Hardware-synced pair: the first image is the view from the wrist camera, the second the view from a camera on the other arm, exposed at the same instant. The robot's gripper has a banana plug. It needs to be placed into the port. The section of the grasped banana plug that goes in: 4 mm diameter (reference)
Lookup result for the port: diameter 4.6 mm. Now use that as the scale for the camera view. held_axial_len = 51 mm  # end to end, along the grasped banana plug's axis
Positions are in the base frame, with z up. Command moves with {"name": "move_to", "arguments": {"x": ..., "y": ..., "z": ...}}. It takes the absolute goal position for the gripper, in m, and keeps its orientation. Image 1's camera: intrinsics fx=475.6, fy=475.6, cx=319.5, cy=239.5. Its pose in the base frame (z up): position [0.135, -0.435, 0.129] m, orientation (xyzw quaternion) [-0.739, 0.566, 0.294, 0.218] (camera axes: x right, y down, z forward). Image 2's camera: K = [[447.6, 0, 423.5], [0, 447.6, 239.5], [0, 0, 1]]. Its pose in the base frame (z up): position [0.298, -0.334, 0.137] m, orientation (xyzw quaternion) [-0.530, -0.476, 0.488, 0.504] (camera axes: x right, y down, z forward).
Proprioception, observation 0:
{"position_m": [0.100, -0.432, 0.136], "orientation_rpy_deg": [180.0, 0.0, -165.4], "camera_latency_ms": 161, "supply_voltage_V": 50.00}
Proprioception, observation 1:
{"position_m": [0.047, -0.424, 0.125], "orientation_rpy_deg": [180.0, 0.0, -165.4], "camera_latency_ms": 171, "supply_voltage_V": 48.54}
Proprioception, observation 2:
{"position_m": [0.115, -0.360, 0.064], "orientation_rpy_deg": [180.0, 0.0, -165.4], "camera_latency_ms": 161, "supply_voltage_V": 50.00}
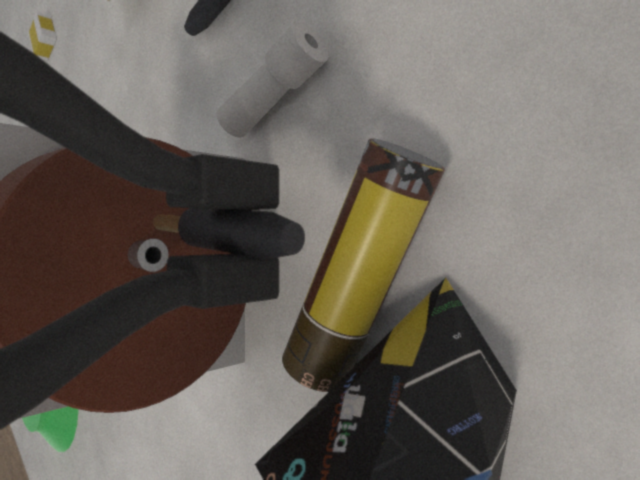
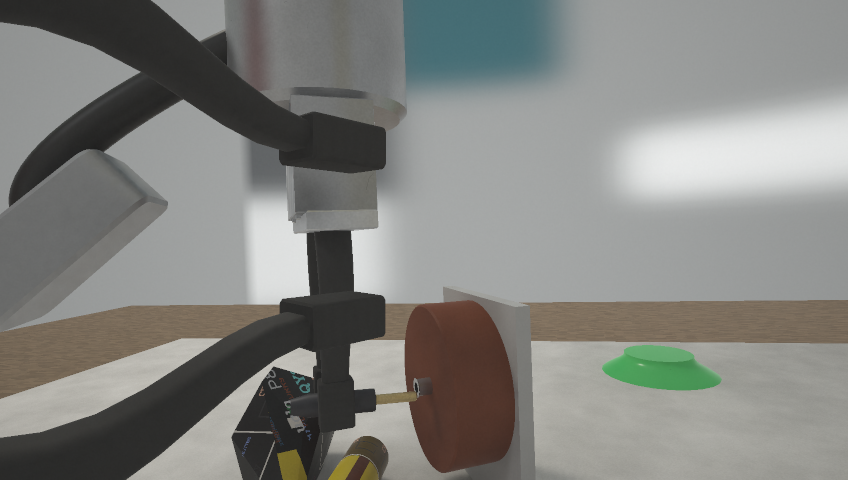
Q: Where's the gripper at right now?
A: [0.115, -0.360, 0.064]
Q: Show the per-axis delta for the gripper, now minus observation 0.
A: [0.015, 0.072, -0.072]
